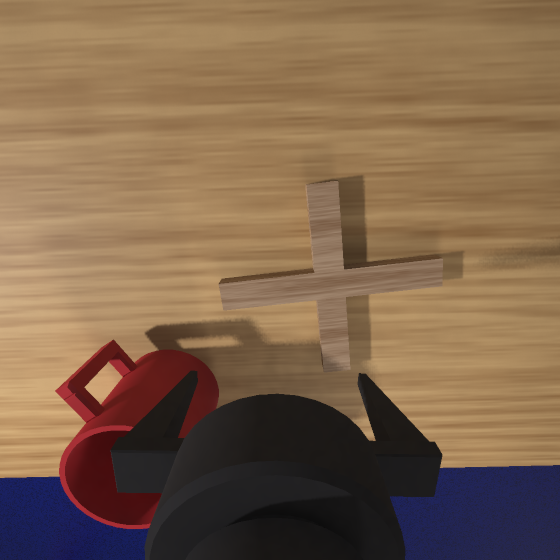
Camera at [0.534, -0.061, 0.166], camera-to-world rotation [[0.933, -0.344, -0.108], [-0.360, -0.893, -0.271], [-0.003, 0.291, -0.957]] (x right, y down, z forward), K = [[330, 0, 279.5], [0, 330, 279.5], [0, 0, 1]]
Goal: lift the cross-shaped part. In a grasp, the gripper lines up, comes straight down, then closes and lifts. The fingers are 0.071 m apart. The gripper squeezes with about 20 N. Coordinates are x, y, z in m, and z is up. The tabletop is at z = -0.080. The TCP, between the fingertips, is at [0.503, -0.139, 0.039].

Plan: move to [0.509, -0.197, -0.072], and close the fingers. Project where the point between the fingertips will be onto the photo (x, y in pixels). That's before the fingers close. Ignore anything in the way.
[312, 355]

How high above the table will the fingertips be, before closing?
0.008 m

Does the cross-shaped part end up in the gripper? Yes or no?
Yes

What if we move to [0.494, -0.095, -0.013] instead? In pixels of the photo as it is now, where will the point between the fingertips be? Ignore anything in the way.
[235, 265]

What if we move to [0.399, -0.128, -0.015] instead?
[116, 365]

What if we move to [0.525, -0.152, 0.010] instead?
[325, 352]

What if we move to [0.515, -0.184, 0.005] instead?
[326, 400]

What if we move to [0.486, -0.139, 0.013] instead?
[248, 358]

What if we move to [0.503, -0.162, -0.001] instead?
[293, 369]

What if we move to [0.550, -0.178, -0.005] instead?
[377, 363]

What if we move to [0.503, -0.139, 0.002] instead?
[278, 339]
